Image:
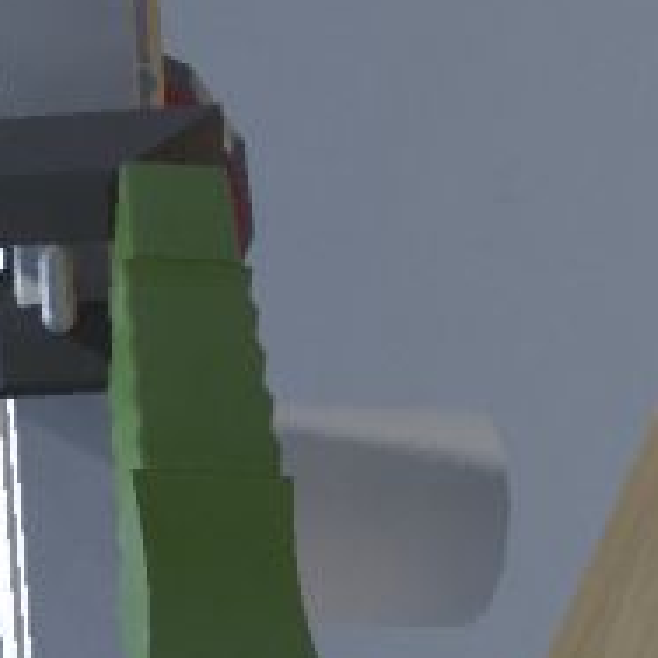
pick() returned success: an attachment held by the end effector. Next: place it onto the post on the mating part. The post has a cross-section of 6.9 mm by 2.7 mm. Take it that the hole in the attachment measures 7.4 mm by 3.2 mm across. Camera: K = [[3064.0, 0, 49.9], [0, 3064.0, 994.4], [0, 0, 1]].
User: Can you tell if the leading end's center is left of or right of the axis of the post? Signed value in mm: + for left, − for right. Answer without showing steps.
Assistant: -8.8
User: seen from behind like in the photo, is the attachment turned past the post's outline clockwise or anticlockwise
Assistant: clockwise
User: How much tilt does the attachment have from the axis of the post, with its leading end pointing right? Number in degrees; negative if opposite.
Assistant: -2
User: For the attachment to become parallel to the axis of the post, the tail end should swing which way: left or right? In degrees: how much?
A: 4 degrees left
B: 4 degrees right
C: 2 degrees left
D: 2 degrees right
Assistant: C
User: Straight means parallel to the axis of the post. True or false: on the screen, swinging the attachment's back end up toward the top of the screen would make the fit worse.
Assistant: False
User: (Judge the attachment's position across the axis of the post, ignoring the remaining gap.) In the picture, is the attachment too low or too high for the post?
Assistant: It's too high in the picture.
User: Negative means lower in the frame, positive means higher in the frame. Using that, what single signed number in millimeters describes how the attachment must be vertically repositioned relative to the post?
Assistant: -4.3 mm
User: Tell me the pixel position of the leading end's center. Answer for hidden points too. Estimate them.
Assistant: (167, 237)
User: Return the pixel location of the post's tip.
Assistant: (57, 290)
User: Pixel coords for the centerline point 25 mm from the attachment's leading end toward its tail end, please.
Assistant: (184, 379)
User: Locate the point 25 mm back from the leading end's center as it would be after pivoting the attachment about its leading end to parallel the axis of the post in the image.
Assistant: (173, 250)
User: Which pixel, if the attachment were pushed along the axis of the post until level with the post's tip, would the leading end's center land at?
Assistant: (166, 236)
